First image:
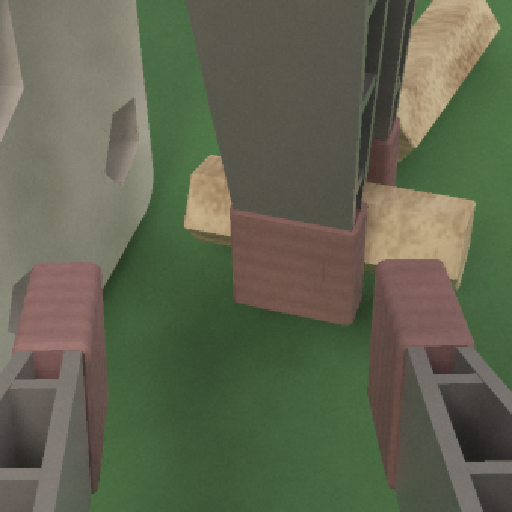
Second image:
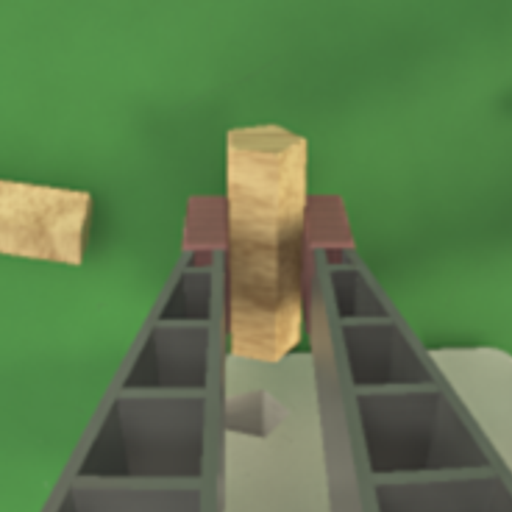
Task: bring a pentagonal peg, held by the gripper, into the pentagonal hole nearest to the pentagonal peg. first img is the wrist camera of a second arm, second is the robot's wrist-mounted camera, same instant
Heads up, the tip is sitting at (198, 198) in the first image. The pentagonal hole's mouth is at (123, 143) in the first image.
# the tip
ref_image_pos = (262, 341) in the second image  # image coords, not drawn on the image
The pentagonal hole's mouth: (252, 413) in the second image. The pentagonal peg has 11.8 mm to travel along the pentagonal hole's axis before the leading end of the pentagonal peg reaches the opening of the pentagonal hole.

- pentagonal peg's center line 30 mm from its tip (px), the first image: (403, 236)
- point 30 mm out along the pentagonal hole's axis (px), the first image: (325, 179)
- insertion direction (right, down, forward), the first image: [-0.95, -0.20, 0.24]
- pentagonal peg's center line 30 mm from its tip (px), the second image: (262, 189)
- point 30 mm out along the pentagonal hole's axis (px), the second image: (251, 272)
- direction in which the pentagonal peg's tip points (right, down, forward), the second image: [0.00, 0.86, 0.50]
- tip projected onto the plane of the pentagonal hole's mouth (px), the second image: (261, 391)
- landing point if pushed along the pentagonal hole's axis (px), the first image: (122, 183)
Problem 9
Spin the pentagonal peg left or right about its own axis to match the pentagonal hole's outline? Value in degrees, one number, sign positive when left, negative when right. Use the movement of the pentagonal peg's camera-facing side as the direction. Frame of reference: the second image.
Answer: 0
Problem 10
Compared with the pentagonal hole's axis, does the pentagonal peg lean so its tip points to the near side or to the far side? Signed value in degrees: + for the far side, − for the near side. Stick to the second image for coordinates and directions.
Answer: 0
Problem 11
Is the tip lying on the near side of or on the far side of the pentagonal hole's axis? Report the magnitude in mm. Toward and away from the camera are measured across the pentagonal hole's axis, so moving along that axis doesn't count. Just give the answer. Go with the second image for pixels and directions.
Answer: far side, 6 mm
